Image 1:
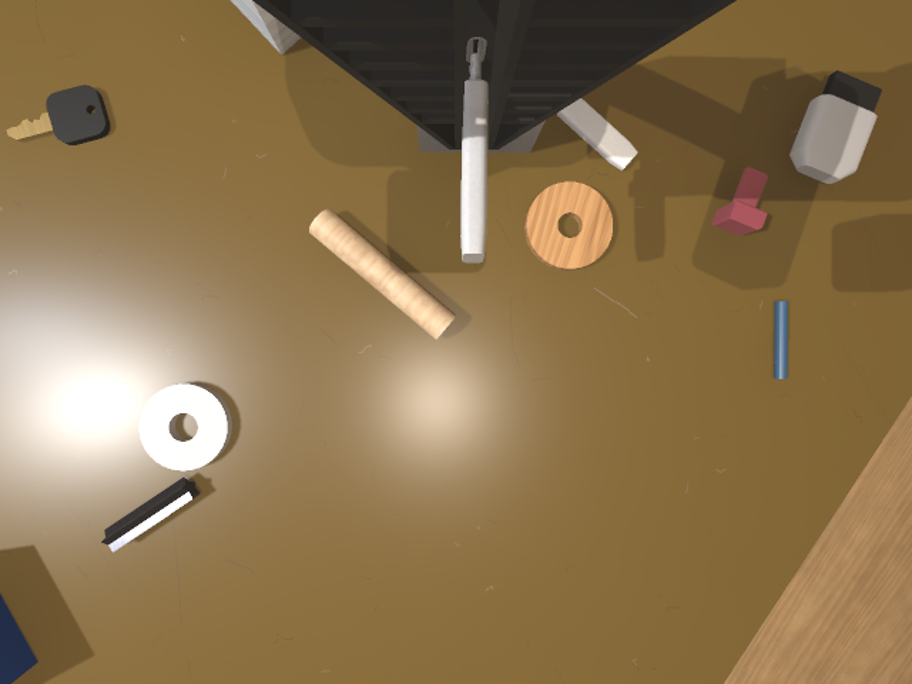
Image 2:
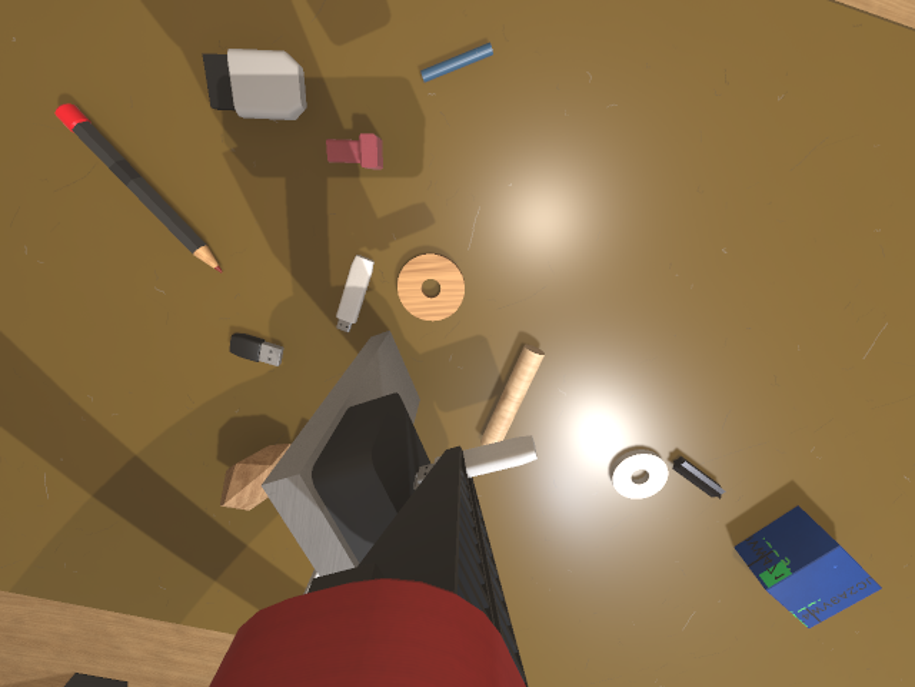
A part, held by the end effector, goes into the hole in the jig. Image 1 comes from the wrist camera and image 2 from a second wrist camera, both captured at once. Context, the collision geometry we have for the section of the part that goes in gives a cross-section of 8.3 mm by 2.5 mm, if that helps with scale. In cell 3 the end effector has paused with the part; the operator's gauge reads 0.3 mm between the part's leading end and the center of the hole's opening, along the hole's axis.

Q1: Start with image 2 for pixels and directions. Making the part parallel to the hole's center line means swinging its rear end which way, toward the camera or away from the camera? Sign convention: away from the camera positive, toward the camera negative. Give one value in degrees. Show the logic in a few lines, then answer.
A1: If it were straight, the part would be seen about 71° from end-on
It's seen about 70° from end-on
Its rear end leans 71 - 70 = 1° toward the camera, so its tip points away from the camera
=> +1

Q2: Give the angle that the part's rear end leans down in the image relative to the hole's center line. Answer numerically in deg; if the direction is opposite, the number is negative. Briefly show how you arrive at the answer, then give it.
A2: Tip at (419, 475)
30 mm back along its center line: (493, 457)
If it were straight, that would be at (492, 454)
The difference has a component of 2.9 px down in the image
At about 2.75 px/mm, that's 2.9 / 2.75 = 1.1 mm
Its rear end leans asin(1.1 / 30) = 2° that way, so its tip points up in the image
=> +2

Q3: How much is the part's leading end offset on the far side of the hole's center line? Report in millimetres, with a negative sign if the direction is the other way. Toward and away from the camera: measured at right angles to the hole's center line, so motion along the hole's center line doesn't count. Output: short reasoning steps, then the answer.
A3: Image 2: tip at (419, 475), hole at (417, 483)
Image 1: tip at (475, 63), hole at (476, 50)
Let g be the gap along the axis, d the offset away from image 2's camera, and s the offset downward in image 2
s ≈ -2.7 mm
In image 2 it looks 1.5 mm out along the axis: 0.94 g + 0.33 d = 1.5
In image 1 it looks -0.2 mm across the axis (right is positive): -0.63 d - 0.78 s = -0.2
Solving: g = 0.3 mm, d = 3.7 mm
=> +3.7

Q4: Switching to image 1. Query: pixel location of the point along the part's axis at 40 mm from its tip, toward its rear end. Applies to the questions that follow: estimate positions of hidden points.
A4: (473, 233)

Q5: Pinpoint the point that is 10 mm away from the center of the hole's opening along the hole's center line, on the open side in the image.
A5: (476, 95)

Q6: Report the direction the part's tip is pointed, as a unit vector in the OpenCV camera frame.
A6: [0.01, -1.00, 0.04]

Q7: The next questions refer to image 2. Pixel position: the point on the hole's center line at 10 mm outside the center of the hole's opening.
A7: (441, 476)

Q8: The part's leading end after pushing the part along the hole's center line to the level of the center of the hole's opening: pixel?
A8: (418, 475)

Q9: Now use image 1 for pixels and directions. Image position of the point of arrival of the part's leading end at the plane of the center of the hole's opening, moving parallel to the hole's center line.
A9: (475, 62)
